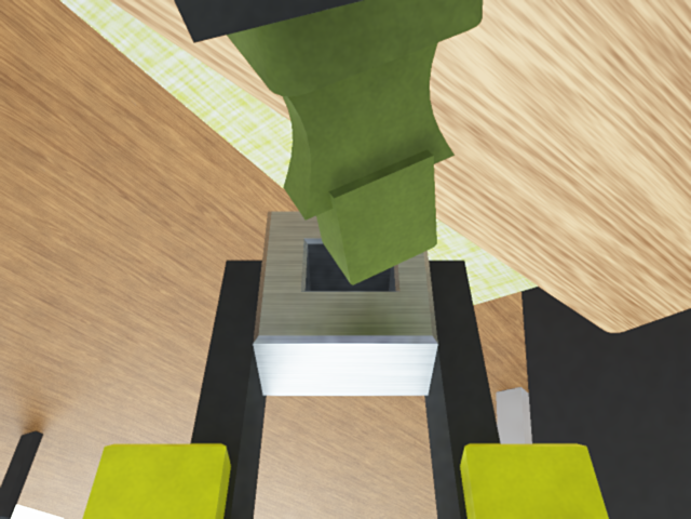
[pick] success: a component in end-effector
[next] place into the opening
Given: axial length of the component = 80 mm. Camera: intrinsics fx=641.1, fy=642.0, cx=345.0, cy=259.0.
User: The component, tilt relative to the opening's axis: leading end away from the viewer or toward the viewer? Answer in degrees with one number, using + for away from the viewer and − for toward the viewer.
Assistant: -1.4
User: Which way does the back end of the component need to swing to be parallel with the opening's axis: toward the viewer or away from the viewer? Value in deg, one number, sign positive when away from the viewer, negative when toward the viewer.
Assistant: -1.4
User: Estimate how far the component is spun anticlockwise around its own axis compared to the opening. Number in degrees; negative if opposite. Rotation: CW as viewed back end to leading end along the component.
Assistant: 26.2
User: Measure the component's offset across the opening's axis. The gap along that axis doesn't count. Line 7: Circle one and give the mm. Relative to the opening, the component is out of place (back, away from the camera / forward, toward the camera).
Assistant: Forward, toward the camera, 6.6 mm
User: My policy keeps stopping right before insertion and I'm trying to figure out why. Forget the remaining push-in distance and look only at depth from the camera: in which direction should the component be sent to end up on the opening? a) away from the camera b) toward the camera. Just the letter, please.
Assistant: a
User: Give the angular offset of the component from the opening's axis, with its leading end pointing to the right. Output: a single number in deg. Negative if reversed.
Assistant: 7.7
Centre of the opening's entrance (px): [350, 264]
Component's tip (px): [379, 246]
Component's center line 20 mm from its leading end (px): [366, 155]
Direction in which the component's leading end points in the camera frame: [0.13, 0.67, 0.73]
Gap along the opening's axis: 12.9 mm
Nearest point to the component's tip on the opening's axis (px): [350, 218]
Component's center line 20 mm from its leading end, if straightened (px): [384, 157]
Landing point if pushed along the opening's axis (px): [376, 291]
